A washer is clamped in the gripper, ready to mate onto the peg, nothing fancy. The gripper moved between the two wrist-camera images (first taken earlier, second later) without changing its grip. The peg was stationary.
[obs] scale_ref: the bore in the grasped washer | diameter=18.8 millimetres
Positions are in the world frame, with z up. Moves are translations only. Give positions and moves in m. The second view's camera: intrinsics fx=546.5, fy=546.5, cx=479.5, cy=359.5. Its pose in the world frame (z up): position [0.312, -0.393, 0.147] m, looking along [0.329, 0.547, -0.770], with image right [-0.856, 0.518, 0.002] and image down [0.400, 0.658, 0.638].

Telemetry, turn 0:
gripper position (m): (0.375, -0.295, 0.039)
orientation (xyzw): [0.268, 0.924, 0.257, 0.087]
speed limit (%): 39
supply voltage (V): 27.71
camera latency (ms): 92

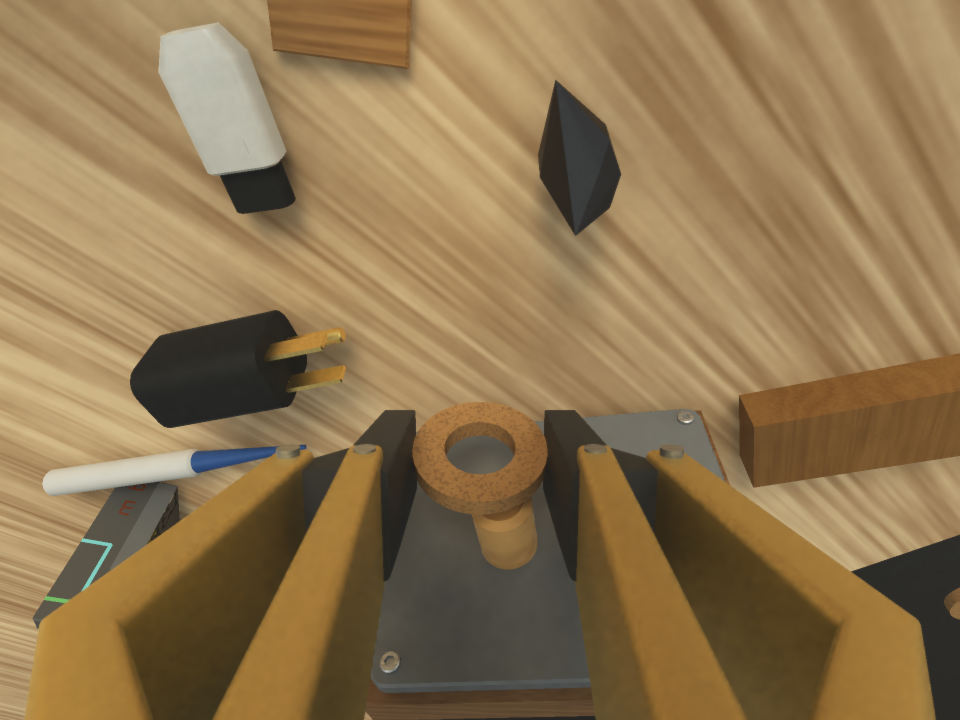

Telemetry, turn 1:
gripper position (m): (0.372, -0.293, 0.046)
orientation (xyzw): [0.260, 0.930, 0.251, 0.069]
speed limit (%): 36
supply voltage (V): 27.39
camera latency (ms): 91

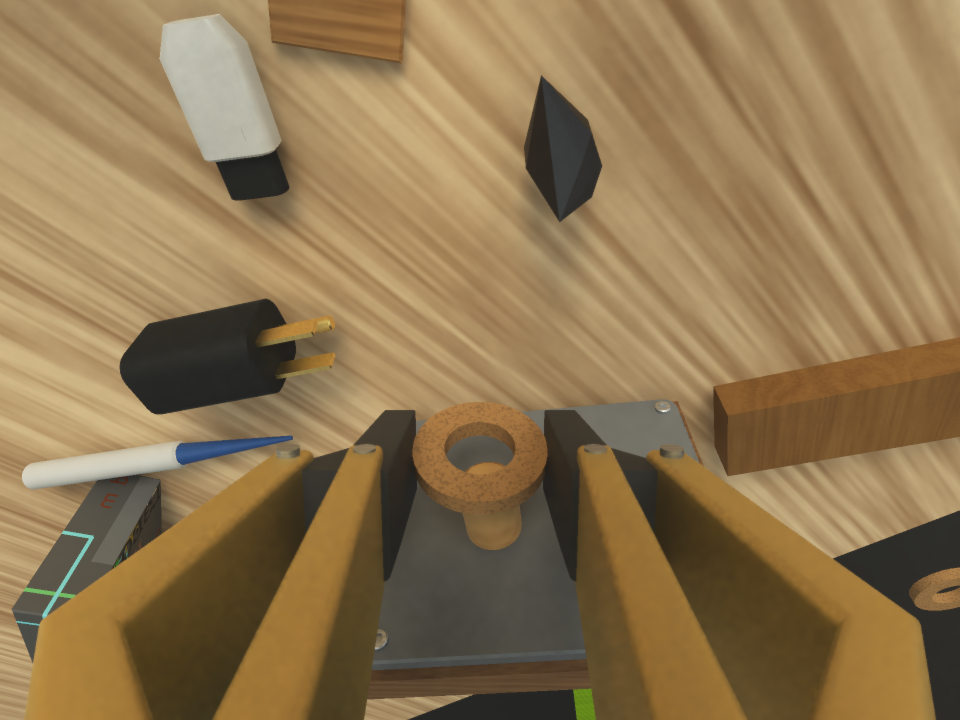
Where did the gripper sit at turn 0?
(0.375, -0.295, 0.039)
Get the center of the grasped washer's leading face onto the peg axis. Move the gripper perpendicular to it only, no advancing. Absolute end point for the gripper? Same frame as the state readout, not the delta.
(0.371, -0.293, 0.047)
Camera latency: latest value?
91 ms
